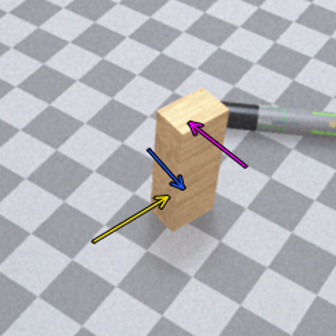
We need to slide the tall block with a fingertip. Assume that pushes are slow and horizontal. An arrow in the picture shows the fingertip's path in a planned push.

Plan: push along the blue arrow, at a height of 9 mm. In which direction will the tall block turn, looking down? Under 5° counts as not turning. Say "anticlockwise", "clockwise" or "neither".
clockwise
